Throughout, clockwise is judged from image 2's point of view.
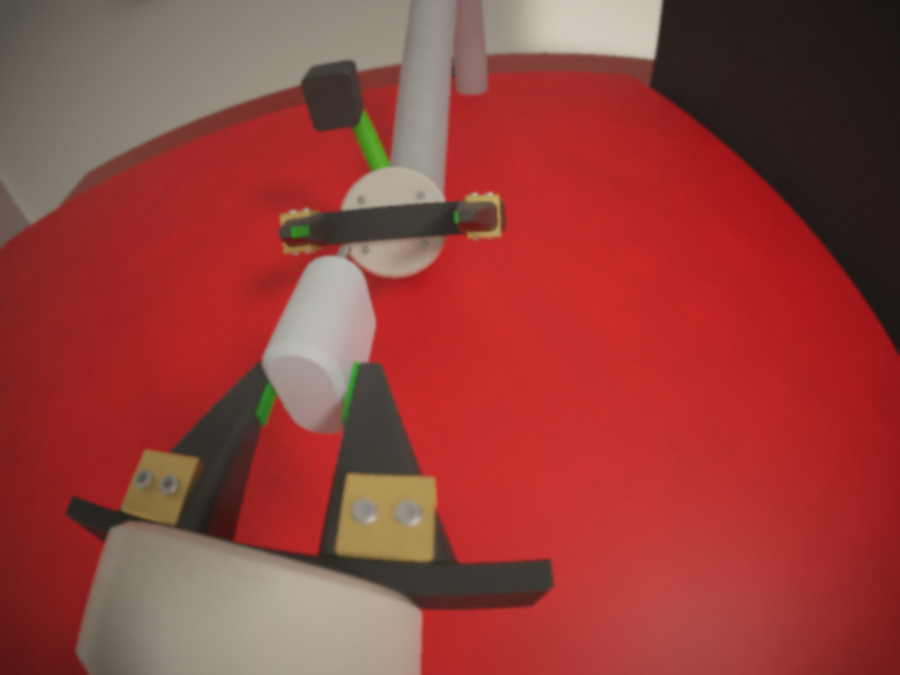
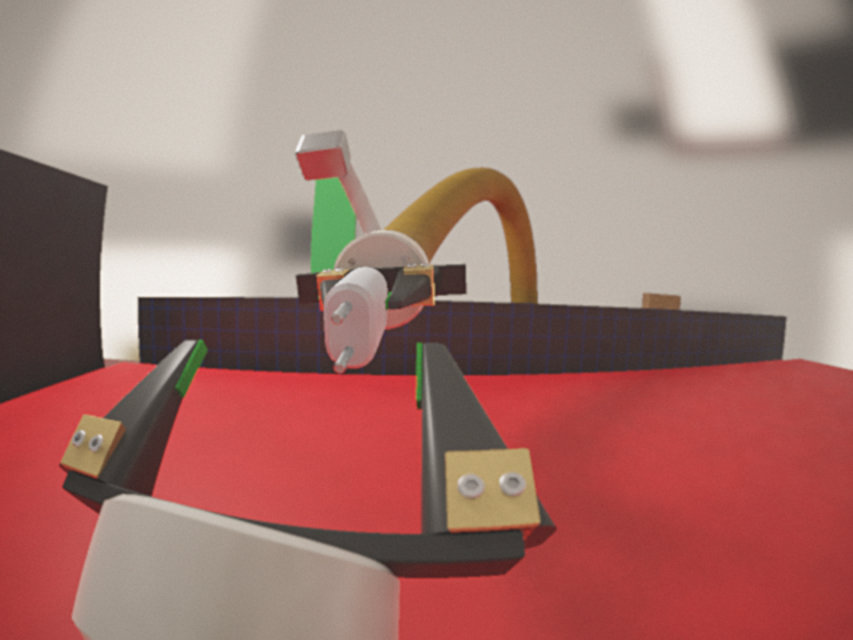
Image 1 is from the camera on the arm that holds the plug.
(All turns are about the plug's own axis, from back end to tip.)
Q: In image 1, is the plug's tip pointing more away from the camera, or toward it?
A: Away

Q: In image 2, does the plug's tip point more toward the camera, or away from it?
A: Toward

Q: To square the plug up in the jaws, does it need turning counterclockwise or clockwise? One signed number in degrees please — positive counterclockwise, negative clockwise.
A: 5
